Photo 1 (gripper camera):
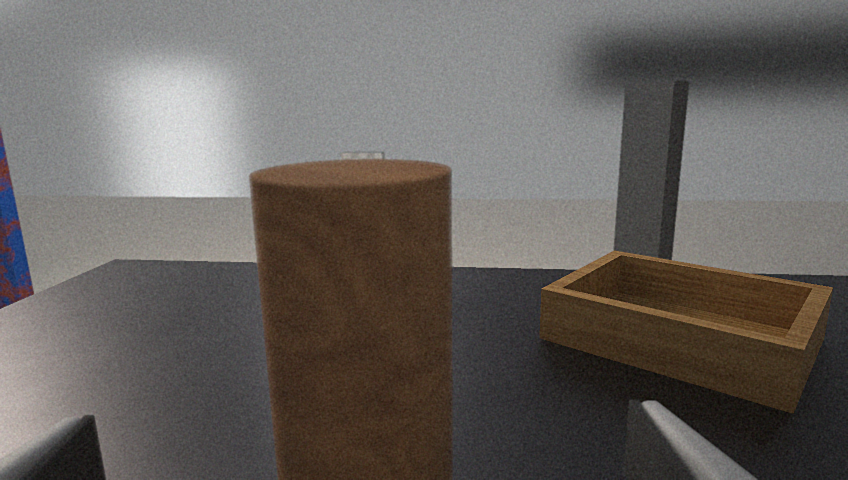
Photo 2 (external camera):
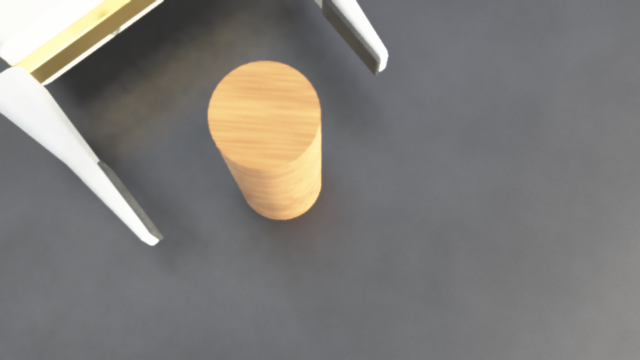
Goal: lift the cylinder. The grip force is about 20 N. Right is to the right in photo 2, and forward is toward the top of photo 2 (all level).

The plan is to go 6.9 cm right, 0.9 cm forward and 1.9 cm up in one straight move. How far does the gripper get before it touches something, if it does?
About 4.1 cm
